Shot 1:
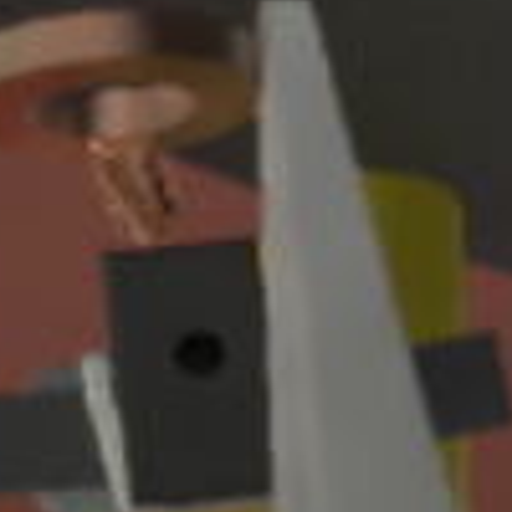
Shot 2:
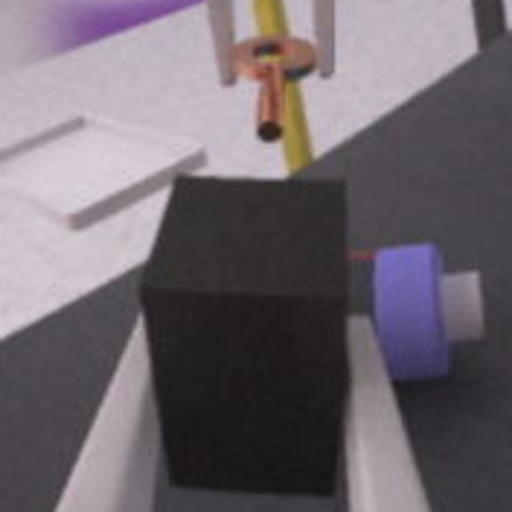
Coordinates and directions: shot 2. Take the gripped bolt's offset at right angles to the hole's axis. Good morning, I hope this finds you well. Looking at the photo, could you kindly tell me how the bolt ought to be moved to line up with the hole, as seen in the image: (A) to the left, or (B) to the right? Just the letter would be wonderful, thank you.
B
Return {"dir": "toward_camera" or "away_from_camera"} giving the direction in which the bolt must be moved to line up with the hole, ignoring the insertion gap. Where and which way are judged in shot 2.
{"dir": "toward_camera"}
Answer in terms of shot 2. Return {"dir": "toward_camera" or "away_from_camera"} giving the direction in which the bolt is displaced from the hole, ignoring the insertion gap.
{"dir": "away_from_camera"}
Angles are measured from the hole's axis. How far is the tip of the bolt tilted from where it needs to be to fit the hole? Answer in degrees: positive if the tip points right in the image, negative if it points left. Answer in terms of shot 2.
+2°
